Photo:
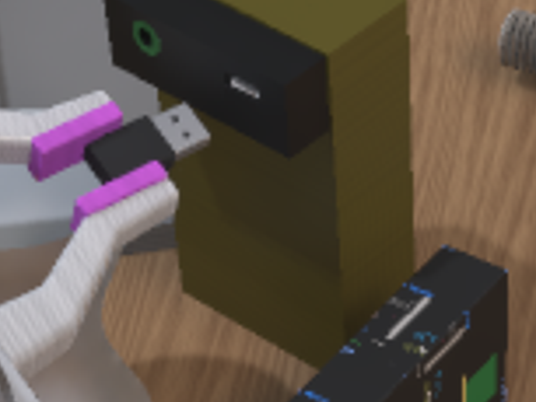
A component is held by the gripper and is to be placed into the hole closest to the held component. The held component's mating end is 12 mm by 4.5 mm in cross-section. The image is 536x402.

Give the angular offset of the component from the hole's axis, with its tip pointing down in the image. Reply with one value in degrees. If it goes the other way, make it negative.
8

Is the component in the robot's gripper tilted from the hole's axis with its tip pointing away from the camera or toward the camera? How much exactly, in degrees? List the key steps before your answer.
If it were straight, the component would be seen about 57° from end-on
It's seen about 64° from end-on
Its back end leans 64 - 57 = 7° away from the camera, so its tip points toward the camera
Final answer: Toward, 7°
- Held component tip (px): (197, 123)
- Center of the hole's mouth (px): (241, 87)
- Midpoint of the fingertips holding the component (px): (137, 152)
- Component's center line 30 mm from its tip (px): (103, 168)
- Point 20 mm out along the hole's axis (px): (189, 123)
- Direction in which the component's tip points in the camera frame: [0.79, -0.49, 0.37]
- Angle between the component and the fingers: 0°
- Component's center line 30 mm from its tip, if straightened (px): (117, 179)
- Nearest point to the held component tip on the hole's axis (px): (192, 121)
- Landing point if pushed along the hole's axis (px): (245, 89)
